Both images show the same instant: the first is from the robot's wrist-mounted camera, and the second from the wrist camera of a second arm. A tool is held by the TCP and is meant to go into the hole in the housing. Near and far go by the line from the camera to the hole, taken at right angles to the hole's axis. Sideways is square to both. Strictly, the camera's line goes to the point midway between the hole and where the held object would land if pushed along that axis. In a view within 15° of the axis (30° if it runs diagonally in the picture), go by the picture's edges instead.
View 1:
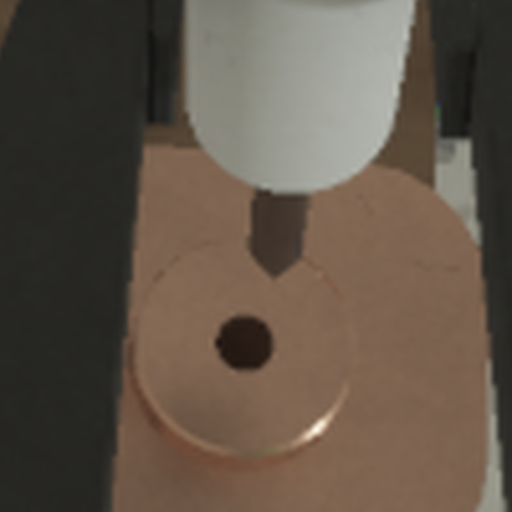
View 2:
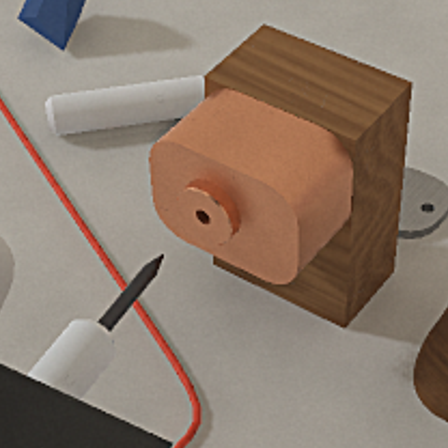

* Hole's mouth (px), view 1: x=245, y=343
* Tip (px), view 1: x=273, y=275
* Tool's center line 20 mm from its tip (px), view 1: x=284, y=158
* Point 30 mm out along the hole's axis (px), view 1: x=298, y=200
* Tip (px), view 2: x=163, y=255
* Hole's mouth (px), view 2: x=203, y=217
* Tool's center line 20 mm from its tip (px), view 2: x=116, y=311
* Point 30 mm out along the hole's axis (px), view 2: x=126, y=292
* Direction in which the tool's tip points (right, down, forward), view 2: [0.50, -0.67, 0.54]
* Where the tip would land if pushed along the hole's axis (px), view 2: x=202, y=216
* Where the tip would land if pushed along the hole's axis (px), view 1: x=247, y=344
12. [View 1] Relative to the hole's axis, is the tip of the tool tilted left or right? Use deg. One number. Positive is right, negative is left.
5
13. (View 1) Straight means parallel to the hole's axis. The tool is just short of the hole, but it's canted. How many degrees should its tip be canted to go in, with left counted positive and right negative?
+5°
